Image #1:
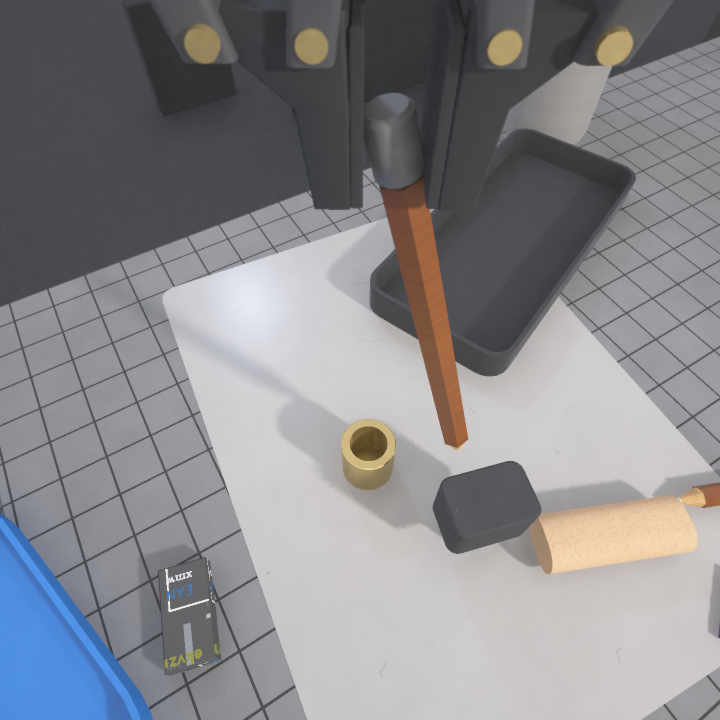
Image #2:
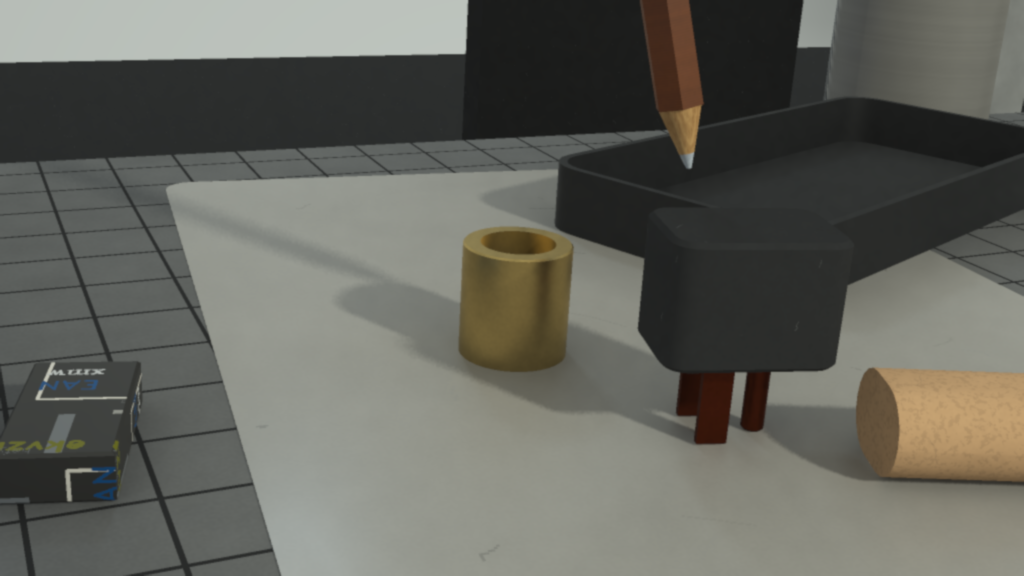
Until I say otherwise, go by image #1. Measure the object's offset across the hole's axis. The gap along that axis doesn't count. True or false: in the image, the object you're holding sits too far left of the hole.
False
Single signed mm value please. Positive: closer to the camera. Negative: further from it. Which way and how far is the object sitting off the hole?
4.9
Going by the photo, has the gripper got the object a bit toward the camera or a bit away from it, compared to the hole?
A bit toward the camera, 4.9 mm.
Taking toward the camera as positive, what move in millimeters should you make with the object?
-4.9 mm
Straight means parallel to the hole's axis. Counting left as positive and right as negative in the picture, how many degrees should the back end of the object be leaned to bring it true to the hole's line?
-14°
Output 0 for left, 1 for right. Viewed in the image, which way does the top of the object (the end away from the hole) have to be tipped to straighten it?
1
